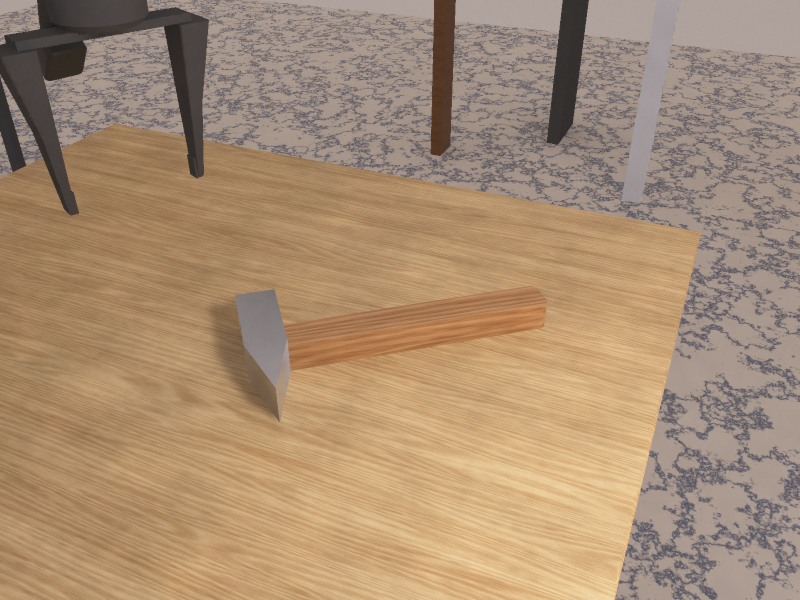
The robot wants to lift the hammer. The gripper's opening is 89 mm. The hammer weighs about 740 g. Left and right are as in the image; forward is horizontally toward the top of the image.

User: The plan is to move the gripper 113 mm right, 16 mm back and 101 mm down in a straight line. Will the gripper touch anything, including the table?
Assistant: Yes
